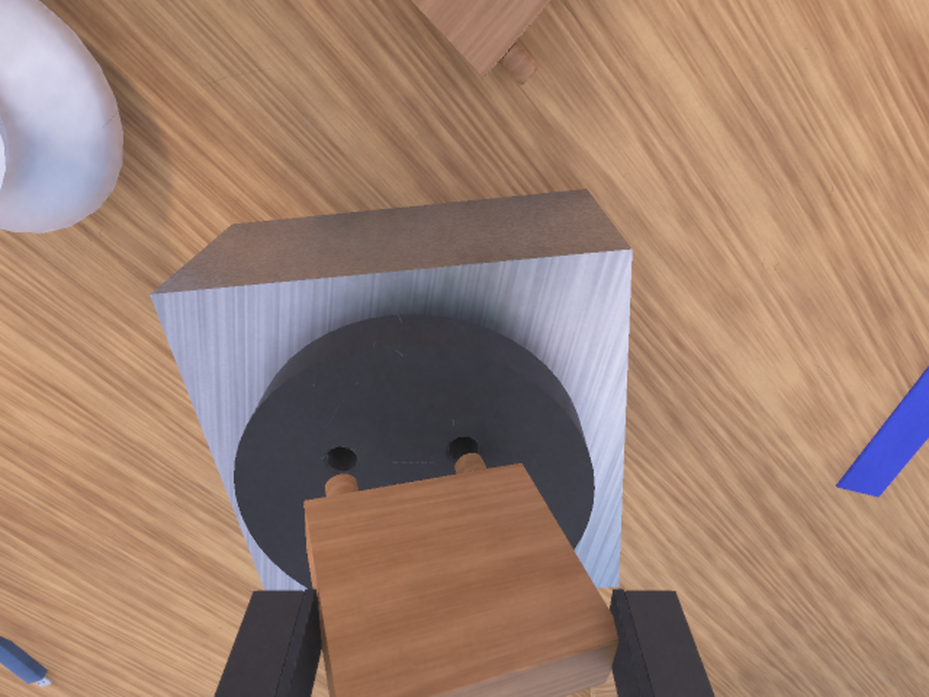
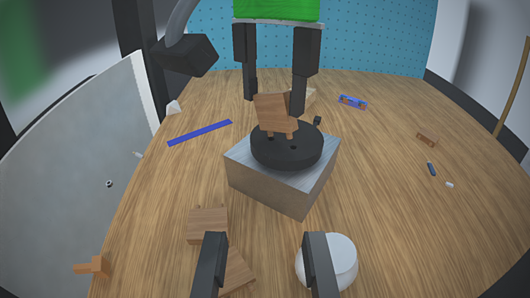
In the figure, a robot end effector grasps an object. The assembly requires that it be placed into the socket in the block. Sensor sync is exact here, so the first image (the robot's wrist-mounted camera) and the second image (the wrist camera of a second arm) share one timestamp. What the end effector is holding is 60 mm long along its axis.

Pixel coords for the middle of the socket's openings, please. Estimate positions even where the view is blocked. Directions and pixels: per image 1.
(402, 456)
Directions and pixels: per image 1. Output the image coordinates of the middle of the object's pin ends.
(406, 472)
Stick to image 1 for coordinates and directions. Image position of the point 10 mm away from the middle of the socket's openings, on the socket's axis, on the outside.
(399, 480)
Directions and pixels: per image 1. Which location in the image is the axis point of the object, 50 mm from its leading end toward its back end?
(470, 649)
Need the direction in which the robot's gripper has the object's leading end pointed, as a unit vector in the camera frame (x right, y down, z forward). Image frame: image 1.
[-0.33, -0.53, 0.78]
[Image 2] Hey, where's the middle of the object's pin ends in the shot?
(280, 137)
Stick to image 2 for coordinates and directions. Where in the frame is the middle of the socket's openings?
(281, 142)
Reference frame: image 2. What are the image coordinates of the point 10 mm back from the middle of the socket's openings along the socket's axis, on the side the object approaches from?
(282, 136)
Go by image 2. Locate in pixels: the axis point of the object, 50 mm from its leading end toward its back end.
(272, 100)
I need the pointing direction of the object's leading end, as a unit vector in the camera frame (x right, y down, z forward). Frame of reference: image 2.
[0.21, 0.91, 0.36]
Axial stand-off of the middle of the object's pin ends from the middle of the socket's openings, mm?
9.2 mm
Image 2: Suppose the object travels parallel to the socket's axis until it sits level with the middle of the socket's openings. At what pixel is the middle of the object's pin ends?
(279, 142)
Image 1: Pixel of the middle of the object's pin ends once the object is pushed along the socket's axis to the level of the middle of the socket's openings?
(409, 450)
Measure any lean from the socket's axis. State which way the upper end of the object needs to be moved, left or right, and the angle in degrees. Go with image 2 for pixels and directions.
Right, 13 degrees
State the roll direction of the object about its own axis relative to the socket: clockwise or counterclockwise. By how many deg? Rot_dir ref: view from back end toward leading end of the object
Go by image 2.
Clockwise, 11°
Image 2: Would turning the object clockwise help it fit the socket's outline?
No.
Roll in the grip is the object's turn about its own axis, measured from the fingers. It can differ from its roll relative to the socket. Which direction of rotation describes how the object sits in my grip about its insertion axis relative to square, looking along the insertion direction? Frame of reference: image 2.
Clockwise
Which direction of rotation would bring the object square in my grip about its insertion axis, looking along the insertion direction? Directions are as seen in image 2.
Counterclockwise
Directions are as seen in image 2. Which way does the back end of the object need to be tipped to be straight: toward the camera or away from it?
The back end needs to be tipped toward the camera.
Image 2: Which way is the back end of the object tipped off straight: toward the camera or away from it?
The back end is tipped away from the camera.
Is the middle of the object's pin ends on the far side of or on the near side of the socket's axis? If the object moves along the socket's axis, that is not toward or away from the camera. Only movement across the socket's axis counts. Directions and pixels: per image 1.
Near side
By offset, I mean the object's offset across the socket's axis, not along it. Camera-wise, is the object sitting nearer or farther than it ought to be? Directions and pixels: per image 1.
nearer
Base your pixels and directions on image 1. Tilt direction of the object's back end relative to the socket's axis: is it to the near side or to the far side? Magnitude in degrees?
Far side, 2°
